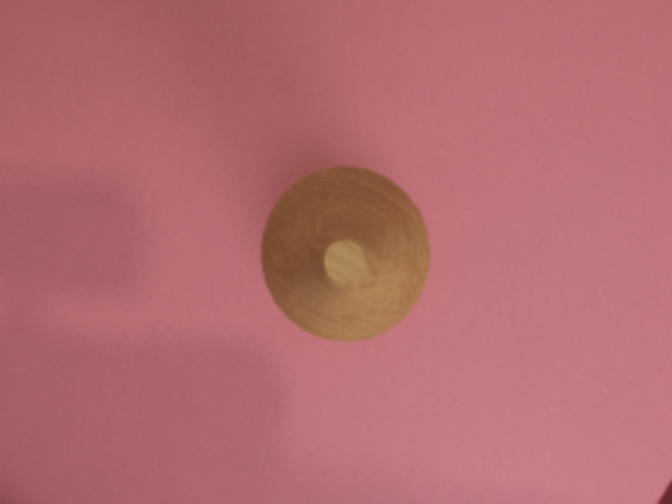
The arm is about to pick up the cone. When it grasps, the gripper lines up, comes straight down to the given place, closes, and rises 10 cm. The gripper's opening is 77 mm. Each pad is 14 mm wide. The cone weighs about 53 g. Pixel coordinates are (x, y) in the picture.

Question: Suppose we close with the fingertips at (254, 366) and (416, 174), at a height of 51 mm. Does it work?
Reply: Yes.
